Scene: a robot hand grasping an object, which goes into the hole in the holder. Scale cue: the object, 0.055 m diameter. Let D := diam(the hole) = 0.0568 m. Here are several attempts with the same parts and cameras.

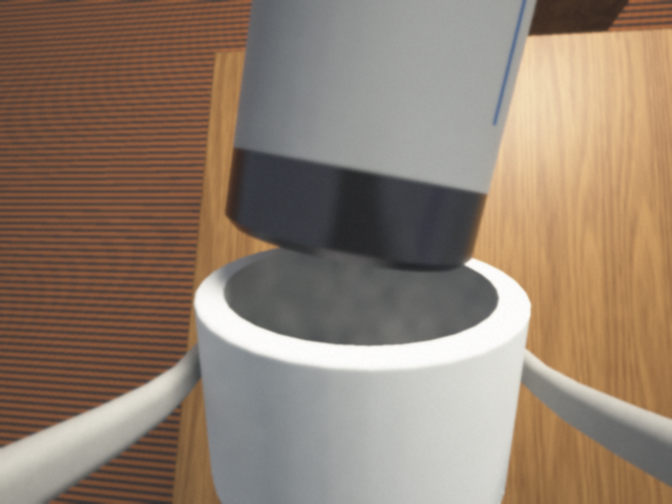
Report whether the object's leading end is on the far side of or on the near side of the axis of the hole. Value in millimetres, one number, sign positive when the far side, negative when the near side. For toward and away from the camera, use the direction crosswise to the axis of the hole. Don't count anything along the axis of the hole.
7.8
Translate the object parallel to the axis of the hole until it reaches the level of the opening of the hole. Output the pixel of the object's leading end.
[346, 269]
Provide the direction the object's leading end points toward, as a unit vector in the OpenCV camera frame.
[-0.18, 0.97, 0.19]

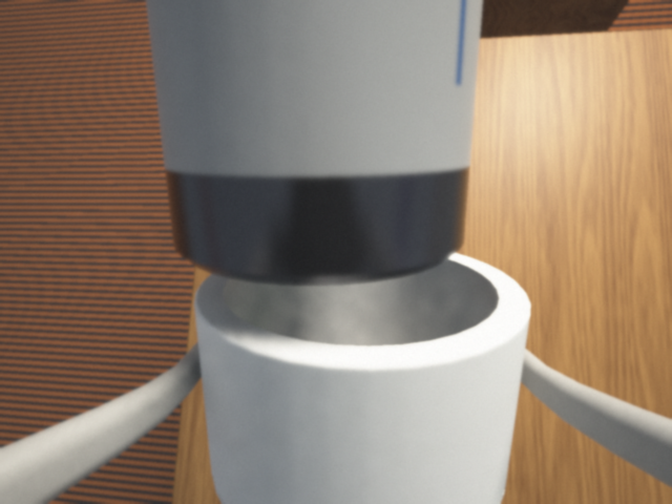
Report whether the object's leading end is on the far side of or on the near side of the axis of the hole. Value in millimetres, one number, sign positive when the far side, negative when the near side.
-3.6
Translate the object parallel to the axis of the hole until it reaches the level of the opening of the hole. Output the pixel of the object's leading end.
[321, 286]
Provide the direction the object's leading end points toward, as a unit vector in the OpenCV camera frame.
[0.01, 0.97, 0.26]
